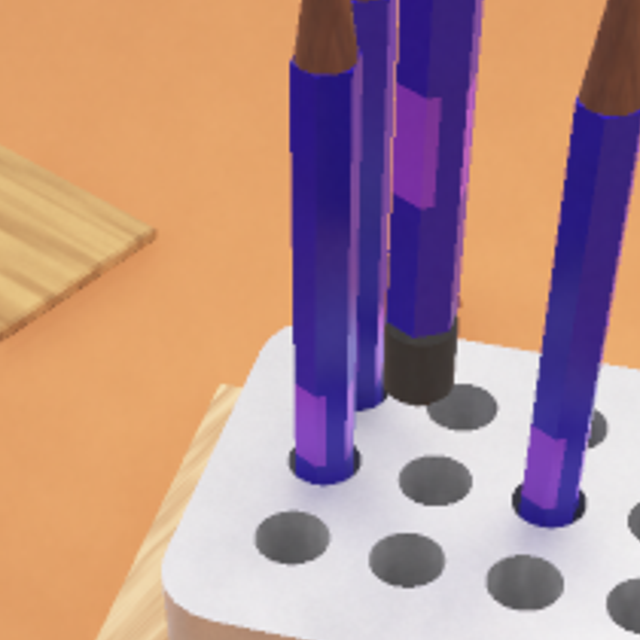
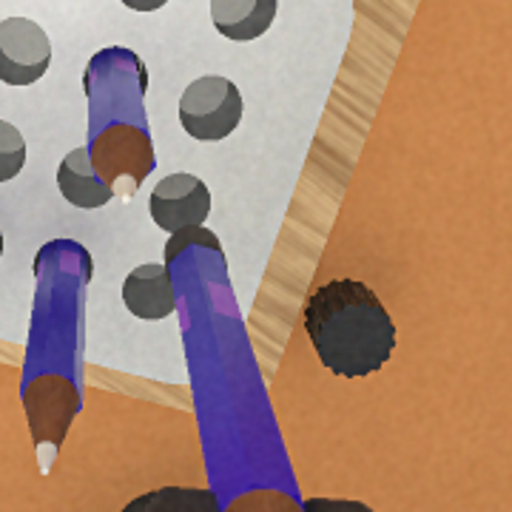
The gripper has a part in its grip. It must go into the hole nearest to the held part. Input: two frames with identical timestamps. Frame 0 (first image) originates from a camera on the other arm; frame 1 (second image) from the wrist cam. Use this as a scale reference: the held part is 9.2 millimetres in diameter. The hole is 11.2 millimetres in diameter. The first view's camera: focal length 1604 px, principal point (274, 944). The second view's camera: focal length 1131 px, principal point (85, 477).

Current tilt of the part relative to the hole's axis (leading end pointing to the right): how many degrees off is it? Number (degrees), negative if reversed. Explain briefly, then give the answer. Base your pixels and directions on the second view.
Leading end at (192, 251)
50 mm back along its center line: (223, 372)
If it were straight, that would be at (223, 372)
The difference has a component of 0.0 px to the left
At about 8.39 px/mm, that's 0.0 / 8.39 = 0.0 mm
Its rear end leans asin(0.0 / 50) = 0° that way
=> 0
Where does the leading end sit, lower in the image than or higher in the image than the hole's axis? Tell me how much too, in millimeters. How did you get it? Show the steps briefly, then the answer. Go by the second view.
Leading end at (192, 251), hole at (180, 203)
Gap along the axis ≈ 29.9 mm
Pushed straight in, it lands at (180, 203)
Its miss has a component of 0.0 px toward the bottom of the picture
Scale that way ≈ 5.49 px/mm
Offset = 0.0 / 5.49 = 0.0 mm
=> 0.0 mm
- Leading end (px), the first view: (417, 387)
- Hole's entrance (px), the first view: (407, 559)
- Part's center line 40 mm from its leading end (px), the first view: (436, 80)
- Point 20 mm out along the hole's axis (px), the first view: (413, 449)
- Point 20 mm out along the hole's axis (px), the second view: (187, 234)
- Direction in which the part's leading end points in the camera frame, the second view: [0.01, -0.47, 0.88]
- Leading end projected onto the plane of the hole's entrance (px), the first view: (407, 559)
